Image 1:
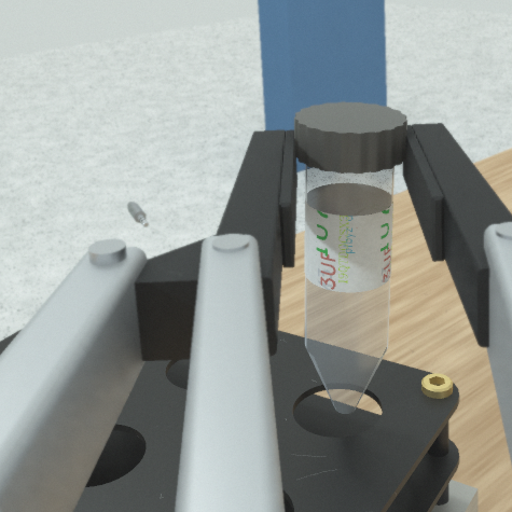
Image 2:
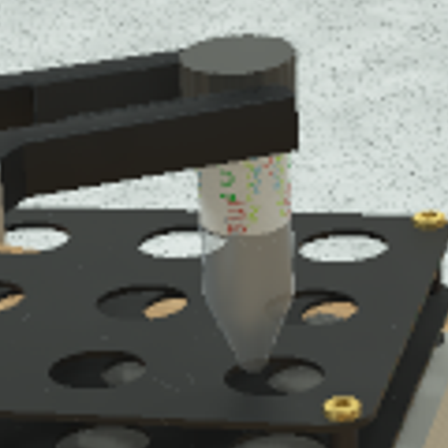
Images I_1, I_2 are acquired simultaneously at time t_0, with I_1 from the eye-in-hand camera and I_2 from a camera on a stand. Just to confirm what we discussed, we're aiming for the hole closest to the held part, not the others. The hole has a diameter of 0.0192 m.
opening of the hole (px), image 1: (337, 408)
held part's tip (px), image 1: (345, 407)
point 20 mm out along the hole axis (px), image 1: (333, 323)
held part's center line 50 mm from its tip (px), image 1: (349, 180)
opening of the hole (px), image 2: (274, 376)
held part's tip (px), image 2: (253, 367)
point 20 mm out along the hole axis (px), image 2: (269, 278)
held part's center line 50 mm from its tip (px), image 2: (240, 120)
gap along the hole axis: 0.0033 m
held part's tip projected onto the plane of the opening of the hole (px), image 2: (254, 383)
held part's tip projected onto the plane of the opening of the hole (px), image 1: (345, 421)

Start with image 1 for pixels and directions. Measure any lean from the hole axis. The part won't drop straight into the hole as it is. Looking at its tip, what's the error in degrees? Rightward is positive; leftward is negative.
-3°

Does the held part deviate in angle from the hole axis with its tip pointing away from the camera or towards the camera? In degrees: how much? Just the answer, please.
away, 1°

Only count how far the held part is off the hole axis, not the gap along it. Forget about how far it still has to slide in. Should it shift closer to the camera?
No

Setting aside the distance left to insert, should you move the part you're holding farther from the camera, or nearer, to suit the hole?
Farther

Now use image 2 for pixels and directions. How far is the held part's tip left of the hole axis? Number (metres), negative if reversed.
0.0039

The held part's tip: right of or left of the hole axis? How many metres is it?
left, 0.0039 m
